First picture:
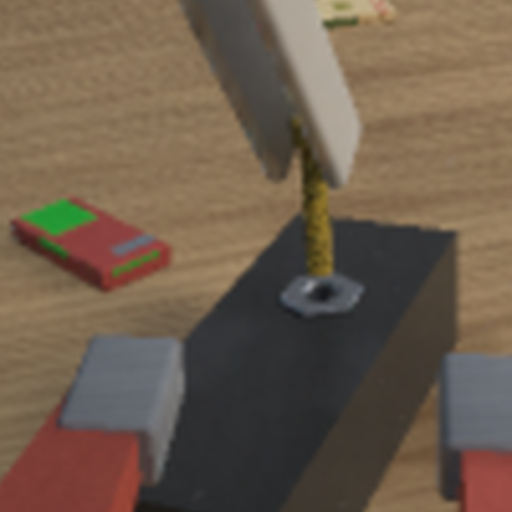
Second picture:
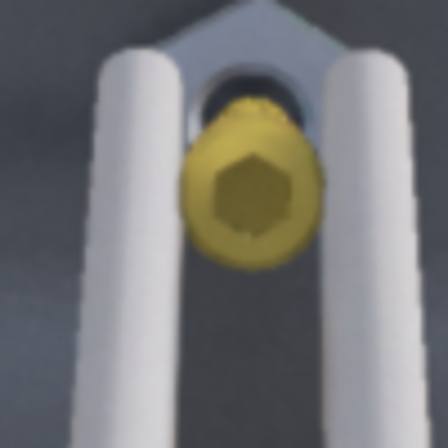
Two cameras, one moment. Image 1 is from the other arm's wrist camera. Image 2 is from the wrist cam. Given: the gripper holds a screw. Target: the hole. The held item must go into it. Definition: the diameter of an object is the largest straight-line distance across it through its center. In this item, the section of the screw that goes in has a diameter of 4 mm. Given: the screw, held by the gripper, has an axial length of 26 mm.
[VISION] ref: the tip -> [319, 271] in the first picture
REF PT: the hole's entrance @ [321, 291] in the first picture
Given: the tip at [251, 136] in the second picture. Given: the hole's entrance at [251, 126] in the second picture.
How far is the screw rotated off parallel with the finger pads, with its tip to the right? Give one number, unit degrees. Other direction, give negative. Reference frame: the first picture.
0
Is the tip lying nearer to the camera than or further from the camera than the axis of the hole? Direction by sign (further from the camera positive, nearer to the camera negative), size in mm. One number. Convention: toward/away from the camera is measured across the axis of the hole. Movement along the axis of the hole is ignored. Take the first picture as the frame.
-0.1
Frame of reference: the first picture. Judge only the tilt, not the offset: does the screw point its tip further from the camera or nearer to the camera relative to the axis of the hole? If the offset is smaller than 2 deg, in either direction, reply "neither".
neither
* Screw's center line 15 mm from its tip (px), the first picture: [314, 184]
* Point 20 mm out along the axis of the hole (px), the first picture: [314, 175]
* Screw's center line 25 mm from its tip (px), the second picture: [251, 193]
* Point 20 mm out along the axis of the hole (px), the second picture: [251, 167]
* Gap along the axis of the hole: 3.7 mm
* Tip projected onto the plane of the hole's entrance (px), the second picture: [251, 129]
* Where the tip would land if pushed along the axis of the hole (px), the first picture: [321, 291]
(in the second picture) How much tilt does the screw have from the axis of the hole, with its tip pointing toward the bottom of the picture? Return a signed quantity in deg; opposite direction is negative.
0
